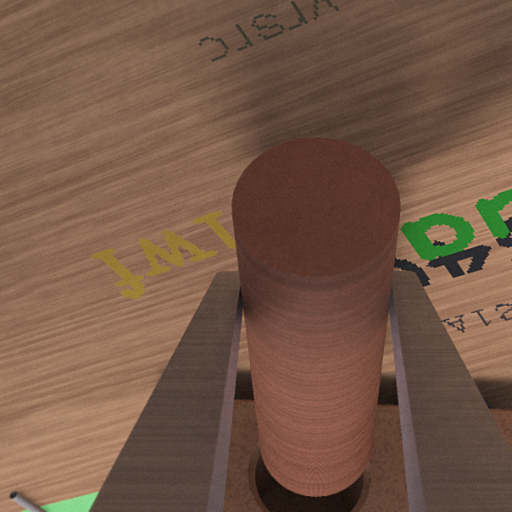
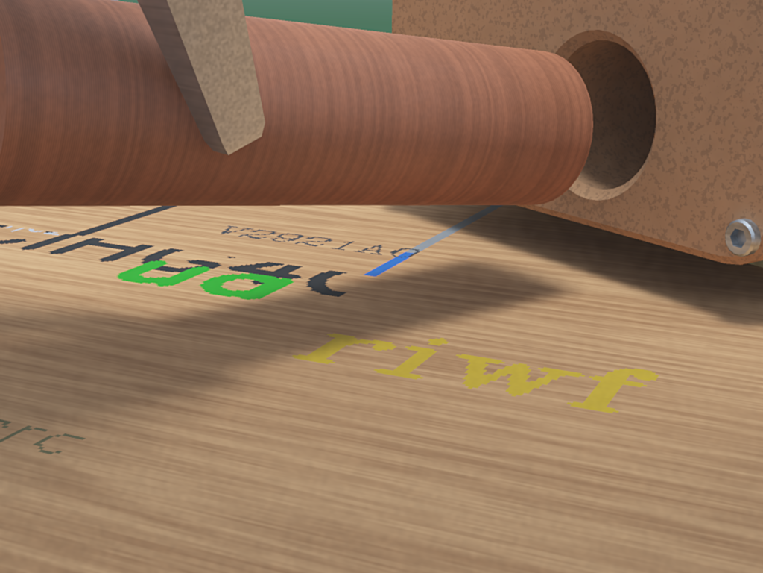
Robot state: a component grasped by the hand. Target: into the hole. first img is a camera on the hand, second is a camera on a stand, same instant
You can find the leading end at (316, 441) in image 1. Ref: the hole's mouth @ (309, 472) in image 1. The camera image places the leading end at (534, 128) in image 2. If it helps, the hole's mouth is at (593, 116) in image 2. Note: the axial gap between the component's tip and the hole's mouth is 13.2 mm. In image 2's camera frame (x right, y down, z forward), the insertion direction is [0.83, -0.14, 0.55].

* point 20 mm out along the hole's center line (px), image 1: (316, 432)
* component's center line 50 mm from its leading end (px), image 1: (316, 343)
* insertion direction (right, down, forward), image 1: [-0.08, 0.66, 0.75]
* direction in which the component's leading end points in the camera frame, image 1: [0.00, 0.57, 0.82]
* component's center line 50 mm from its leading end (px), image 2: (293, 114)
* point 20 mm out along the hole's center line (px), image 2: (506, 123)
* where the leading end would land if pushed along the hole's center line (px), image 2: (591, 123)
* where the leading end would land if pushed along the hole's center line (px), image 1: (311, 467)
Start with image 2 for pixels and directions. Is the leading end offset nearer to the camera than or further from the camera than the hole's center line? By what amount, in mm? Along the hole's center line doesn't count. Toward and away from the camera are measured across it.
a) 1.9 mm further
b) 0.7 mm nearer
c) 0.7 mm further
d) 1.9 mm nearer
c
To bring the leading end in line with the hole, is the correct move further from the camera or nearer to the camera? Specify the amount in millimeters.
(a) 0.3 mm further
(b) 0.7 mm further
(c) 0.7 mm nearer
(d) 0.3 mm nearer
c
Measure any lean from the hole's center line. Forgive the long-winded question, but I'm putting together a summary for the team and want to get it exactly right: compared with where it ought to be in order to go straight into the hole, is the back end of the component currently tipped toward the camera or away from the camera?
Toward
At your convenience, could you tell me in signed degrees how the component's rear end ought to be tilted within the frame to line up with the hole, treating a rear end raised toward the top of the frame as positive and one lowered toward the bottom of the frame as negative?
-6°
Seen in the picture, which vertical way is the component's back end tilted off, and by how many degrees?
Up, 6°
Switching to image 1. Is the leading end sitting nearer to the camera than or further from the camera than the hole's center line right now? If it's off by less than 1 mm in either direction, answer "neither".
further
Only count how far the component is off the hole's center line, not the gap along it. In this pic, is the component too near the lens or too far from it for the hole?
Too far
